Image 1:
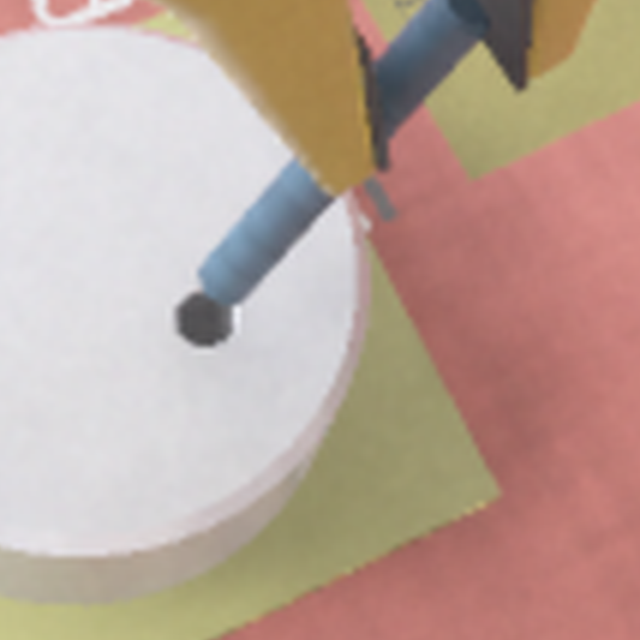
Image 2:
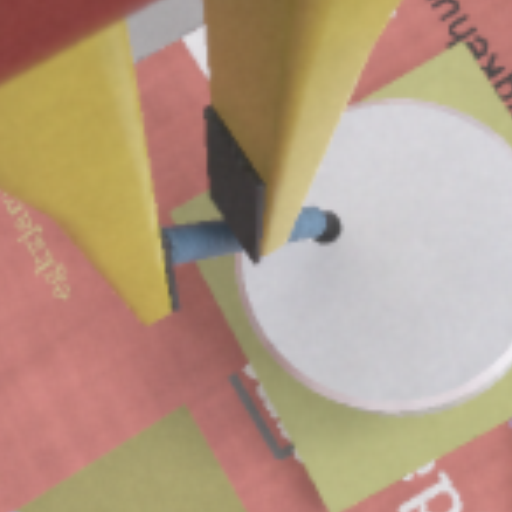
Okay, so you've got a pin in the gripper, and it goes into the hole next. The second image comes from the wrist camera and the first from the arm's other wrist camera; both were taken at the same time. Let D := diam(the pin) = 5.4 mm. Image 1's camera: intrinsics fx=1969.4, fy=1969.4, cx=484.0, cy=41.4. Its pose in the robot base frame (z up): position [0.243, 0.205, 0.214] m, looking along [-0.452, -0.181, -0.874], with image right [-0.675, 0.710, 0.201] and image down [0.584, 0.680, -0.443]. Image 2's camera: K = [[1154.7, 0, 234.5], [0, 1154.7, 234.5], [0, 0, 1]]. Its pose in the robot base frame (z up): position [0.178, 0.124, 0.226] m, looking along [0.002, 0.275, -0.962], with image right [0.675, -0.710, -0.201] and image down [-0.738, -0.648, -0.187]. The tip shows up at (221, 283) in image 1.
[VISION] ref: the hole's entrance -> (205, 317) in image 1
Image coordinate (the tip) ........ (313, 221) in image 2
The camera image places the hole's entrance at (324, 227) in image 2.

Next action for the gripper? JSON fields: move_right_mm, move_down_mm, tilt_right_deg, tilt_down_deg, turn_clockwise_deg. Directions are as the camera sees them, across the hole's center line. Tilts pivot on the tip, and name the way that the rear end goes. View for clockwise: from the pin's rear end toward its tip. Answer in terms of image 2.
{"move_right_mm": 0.8, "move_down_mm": -0.6, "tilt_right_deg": 21, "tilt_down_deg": -14, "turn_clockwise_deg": 0}
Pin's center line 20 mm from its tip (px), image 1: (323, 167)
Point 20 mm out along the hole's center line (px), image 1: (223, 245)
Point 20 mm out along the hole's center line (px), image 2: (308, 202)
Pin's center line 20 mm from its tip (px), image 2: (251, 232)
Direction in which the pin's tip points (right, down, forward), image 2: [0.53, -0.09, 0.84]
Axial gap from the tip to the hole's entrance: 8 mm
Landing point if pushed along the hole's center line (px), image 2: (320, 230)
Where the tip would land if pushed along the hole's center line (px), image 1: (214, 312)
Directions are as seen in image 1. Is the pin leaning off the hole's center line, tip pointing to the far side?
No
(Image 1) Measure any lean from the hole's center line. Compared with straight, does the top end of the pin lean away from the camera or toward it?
away
